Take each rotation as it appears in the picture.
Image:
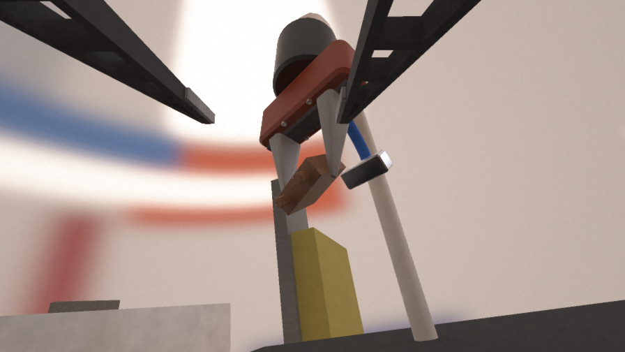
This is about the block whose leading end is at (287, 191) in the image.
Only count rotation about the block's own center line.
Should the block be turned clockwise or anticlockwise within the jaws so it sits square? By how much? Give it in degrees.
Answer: Clockwise, 18°
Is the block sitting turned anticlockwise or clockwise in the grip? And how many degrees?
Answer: Anticlockwise, 18°
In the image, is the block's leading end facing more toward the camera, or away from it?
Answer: Toward
